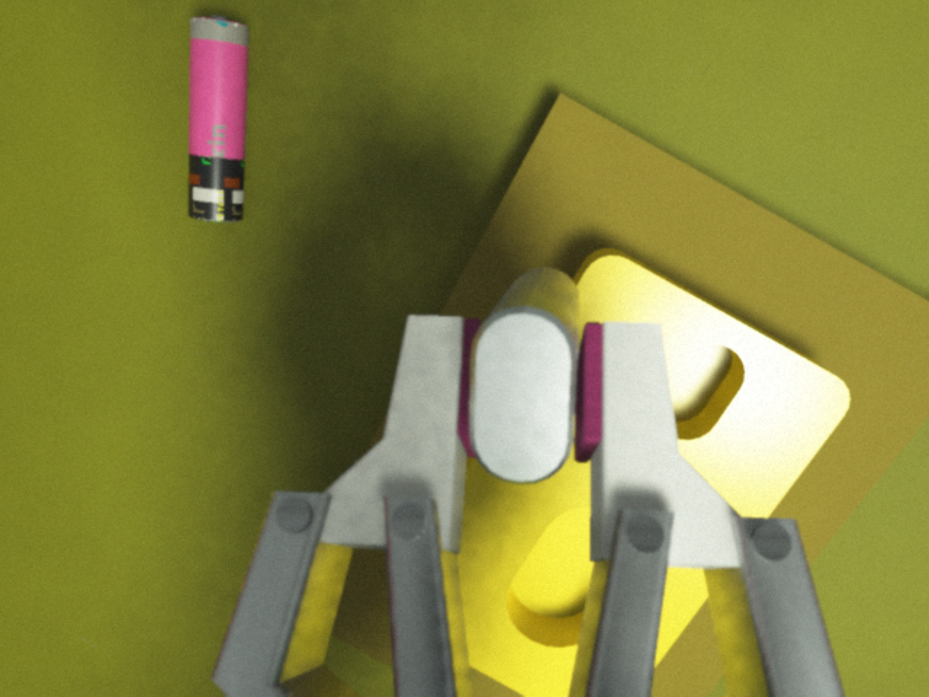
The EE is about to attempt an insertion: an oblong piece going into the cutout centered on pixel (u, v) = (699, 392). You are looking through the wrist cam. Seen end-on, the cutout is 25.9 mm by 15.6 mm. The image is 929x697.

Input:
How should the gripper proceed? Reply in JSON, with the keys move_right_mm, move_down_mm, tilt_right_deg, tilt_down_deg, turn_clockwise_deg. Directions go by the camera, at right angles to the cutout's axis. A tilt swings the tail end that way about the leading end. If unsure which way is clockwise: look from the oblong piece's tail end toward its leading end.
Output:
{"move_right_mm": 37.6, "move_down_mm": 23.1, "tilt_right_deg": 3, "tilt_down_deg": 2, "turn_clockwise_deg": 28}
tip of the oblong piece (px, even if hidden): (542, 329)
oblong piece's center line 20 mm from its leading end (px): (535, 353)
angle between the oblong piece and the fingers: 60 deg
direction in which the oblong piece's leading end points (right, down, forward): [0.16, -0.21, 0.96]
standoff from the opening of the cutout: 38 mm
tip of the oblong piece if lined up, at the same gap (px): (738, 453)
